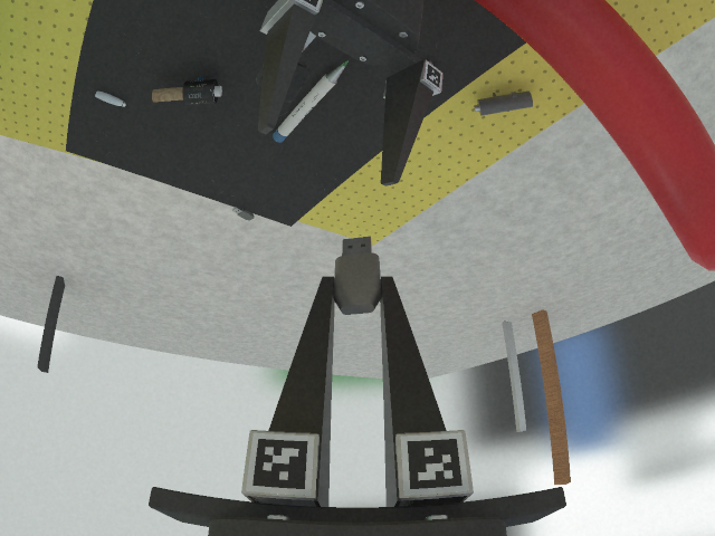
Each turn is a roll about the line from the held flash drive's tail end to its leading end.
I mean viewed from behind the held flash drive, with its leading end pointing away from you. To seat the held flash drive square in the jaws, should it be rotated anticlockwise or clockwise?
clockwise
